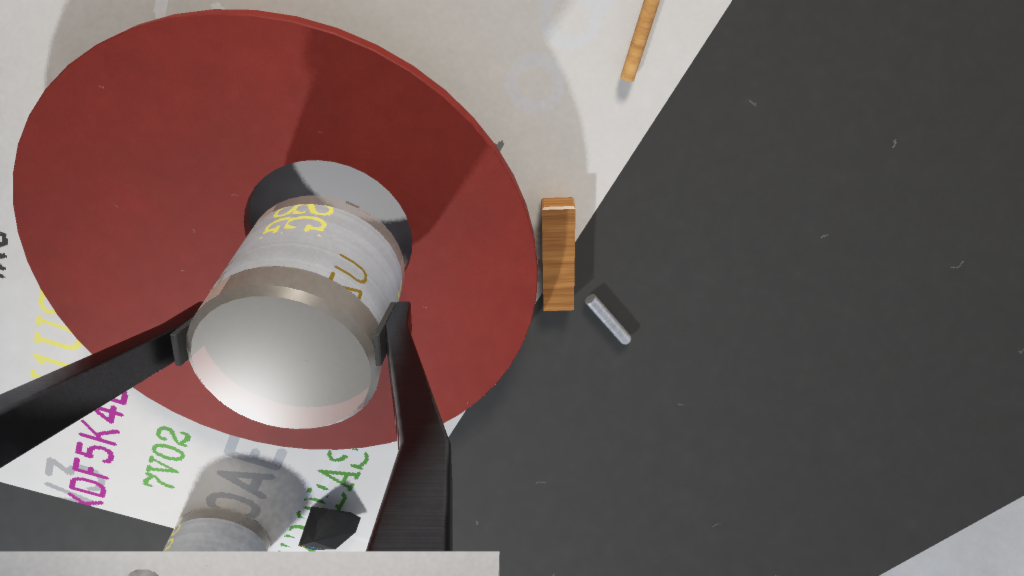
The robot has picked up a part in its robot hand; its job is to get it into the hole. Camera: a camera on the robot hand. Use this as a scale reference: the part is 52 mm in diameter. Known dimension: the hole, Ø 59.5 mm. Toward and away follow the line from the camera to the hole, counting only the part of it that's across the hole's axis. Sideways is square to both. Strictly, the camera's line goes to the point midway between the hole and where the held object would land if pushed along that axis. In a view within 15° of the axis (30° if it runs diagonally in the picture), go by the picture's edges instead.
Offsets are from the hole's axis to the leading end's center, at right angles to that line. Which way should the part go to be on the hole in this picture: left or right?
left
